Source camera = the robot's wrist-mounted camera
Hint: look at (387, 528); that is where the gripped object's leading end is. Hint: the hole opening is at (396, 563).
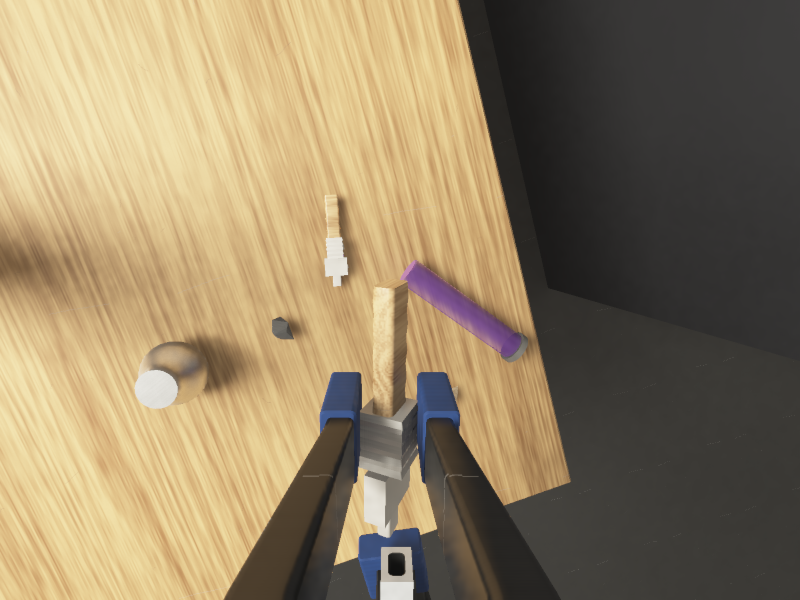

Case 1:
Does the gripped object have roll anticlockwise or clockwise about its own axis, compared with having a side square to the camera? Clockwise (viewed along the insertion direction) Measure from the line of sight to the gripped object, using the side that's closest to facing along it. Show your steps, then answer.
Across its tip, its midline runs from (381, 525) to (394, 530)
Square to the camera, that would run from (380, 528) to (394, 528)
So it's rolled about 23° clockwise
Final answer: Clockwise
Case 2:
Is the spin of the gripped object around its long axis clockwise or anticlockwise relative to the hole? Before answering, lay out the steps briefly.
Across its tip, its midline runs from (381, 525) to (394, 530)
Matched to the hole, that would run from (380, 528) to (394, 528)
So it's rolled about 24° clockwise
Final answer: Clockwise
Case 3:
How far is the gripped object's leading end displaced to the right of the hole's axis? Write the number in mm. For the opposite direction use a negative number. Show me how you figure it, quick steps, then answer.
Tip at (387, 528), hole at (396, 563)
Gap along the axis ≈ 9.8 mm
Pushed straight in, it lands at (387, 555)
Its miss has a component of 9.0 px to the left
Scale that way ≈ 3.32 px/mm
Offset = 9.0 / 3.32 = 2.7 mm
Final answer: -2.7
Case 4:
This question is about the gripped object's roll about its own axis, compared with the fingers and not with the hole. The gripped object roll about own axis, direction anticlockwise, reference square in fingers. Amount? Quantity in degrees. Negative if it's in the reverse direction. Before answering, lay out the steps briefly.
Across its tip, its midline runs from (381, 525) to (394, 530)
Square in the fingers, that would run from (380, 528) to (394, 528)
So it's rolled about 24° clockwise
Final answer: -24
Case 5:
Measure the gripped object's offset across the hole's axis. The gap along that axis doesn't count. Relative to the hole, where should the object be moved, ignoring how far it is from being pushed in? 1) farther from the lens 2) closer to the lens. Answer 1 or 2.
2
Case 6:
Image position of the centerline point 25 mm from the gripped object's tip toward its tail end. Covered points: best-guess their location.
(388, 455)
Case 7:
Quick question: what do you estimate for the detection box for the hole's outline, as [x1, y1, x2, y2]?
[388, 553, 405, 575]
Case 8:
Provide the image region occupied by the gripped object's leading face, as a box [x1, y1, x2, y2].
[377, 518, 397, 538]
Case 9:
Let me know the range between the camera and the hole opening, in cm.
14.9 cm
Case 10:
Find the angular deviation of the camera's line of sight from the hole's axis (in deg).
43°
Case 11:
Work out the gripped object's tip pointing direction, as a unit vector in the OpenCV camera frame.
[-0.01, 0.97, 0.25]
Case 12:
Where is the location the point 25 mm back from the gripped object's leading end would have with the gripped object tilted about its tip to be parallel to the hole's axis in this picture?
(388, 455)
